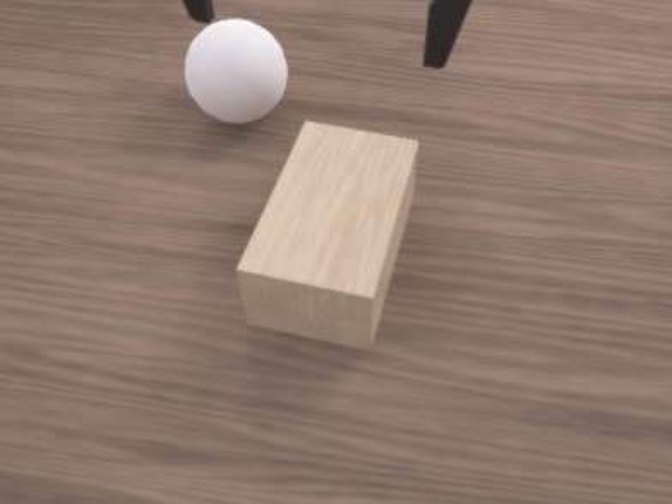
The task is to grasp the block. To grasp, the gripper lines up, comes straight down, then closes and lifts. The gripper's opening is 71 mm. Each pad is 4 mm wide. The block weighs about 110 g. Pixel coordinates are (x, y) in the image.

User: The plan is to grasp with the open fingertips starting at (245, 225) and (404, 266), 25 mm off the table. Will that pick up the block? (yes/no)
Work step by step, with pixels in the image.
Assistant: Way in: clear.
The fingers overlap it by 13 mm from their tips.
Width at the pads: 53 mm
Once gripped, the pads press on it head-on.
Weight: about 110 g
Center of mass: (336, 228), 16 mm horizontally from the middle of where it's gripped
The pads can hold that.
Answer: yes
